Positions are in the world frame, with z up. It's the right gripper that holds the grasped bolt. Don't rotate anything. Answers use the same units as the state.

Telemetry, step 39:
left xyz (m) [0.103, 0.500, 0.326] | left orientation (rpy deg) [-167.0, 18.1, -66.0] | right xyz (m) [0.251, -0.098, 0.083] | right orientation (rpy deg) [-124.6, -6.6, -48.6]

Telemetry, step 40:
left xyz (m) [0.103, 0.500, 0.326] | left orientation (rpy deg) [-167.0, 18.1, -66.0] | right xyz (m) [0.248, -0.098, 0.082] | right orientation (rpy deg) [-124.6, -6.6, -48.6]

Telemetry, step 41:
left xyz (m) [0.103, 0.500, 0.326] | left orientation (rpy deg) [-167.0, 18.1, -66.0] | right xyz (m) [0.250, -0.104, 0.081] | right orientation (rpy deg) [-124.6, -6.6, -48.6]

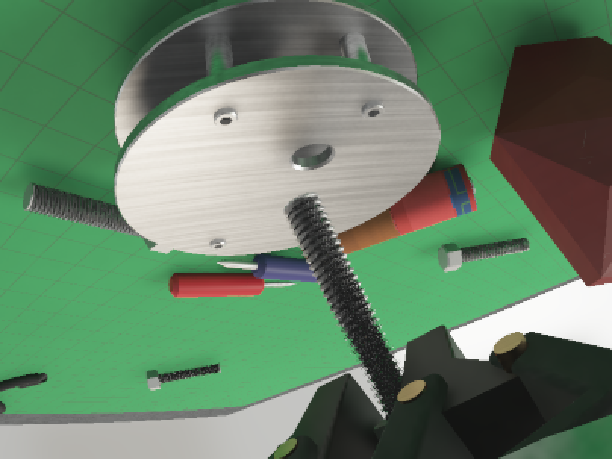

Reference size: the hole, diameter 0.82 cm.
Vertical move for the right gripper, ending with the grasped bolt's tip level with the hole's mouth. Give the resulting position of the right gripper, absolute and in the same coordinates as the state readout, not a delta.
[0.250, -0.104, 0.074]
